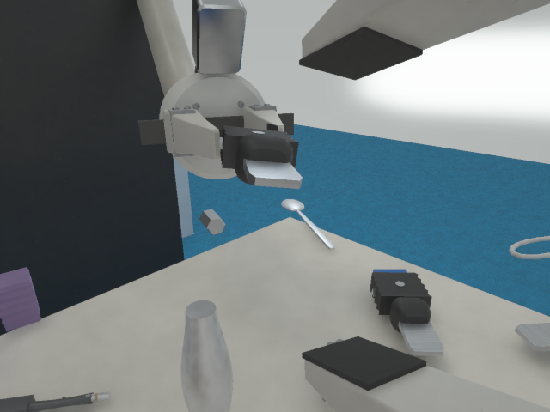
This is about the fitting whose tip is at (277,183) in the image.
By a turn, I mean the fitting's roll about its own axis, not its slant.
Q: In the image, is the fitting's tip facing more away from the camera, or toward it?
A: Toward

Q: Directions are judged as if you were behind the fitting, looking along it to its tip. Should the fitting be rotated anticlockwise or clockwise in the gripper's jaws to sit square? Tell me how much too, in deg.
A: 8° clockwise
